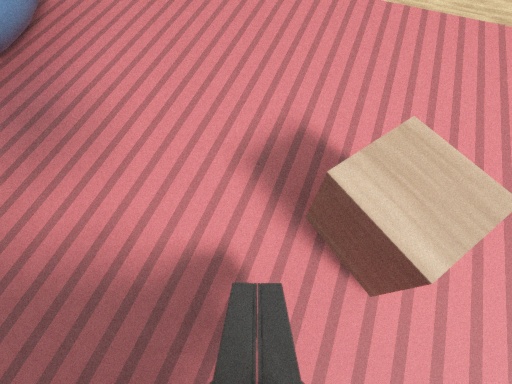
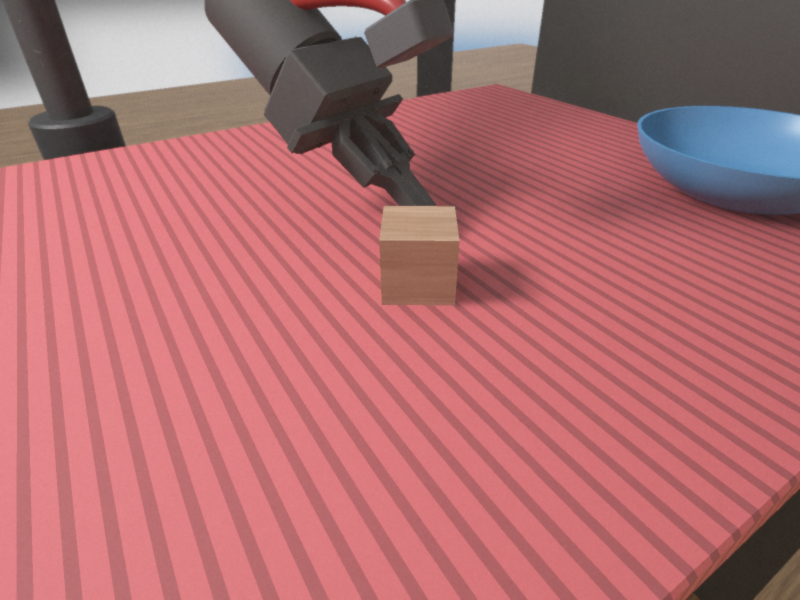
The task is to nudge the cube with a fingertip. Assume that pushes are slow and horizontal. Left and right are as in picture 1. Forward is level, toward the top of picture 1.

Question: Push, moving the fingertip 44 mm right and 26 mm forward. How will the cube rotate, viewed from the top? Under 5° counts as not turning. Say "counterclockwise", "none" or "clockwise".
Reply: none
